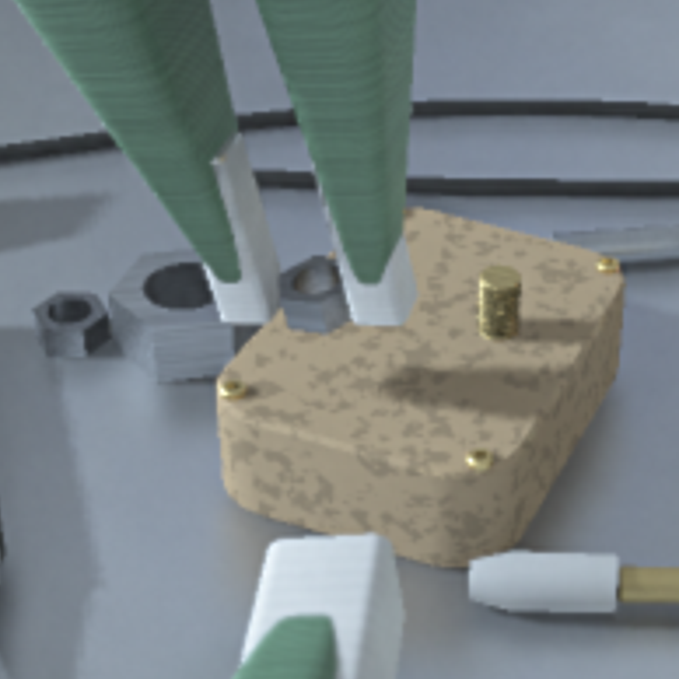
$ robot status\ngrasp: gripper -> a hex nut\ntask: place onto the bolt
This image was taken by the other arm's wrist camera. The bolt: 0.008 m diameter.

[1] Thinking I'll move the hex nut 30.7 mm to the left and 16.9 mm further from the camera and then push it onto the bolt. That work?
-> No. That move goes the wrong way. Swing the hex nut's top 11° to the right, pivoting on its leading end. Shift the hex nut 30.7 mm to the right and 16.9 mm further from the camera. Then guide it straight on.

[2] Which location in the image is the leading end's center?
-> (325, 310)

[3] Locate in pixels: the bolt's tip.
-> (500, 276)

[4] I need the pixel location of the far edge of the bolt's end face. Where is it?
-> (499, 264)

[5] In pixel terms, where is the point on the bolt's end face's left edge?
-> (479, 276)

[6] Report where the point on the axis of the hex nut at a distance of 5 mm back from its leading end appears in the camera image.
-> (319, 287)

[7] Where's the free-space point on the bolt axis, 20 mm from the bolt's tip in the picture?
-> (503, 183)

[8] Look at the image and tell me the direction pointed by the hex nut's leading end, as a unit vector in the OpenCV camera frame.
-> [0.09, 0.80, 0.60]

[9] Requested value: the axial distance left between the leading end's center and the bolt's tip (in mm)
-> 4.2 mm

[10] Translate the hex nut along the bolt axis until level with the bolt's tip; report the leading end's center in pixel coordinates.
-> (326, 330)
